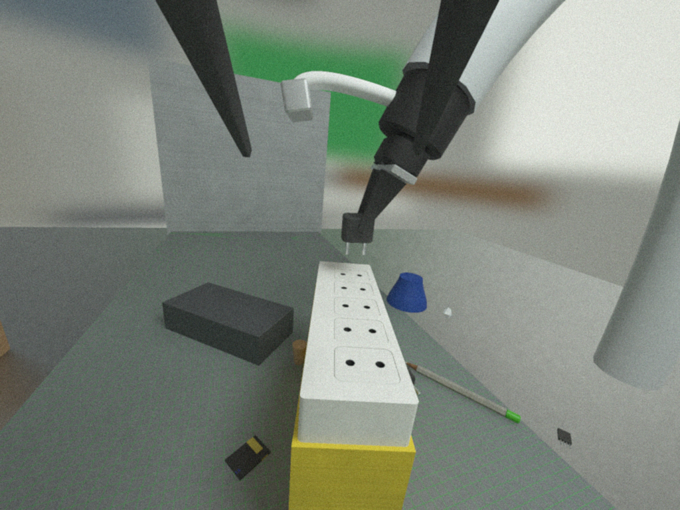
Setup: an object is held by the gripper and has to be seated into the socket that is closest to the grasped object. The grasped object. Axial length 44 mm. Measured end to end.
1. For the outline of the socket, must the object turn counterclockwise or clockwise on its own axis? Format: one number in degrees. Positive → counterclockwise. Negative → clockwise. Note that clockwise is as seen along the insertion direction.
-4
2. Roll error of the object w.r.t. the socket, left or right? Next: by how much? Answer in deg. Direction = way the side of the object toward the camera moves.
4° right
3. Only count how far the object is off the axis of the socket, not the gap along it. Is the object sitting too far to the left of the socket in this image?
No
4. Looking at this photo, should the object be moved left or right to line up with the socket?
It should be moved left.
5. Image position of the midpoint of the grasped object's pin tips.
(355, 254)
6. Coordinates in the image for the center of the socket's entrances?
(351, 274)
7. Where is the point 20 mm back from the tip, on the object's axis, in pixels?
(356, 237)
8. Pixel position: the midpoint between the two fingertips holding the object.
(357, 229)
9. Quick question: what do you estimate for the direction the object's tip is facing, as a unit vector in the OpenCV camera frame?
[-0.06, 0.92, 0.38]
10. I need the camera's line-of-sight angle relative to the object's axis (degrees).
68
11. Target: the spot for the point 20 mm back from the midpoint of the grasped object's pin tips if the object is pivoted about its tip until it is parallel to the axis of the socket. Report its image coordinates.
(357, 236)
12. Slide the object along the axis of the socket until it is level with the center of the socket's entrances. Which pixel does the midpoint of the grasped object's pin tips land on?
(352, 274)
